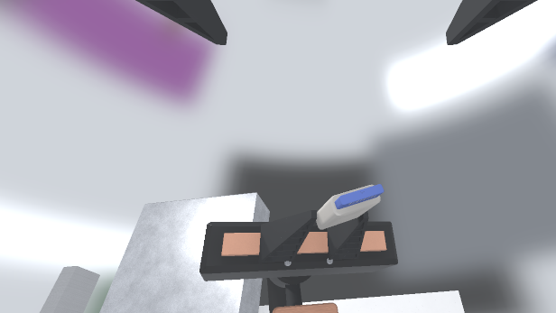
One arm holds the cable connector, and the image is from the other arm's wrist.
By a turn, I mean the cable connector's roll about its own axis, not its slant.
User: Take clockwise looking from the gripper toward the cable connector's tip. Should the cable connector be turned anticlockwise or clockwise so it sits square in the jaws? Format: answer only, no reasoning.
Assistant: Anticlockwise

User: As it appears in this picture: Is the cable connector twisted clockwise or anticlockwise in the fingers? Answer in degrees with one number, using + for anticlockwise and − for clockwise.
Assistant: 17
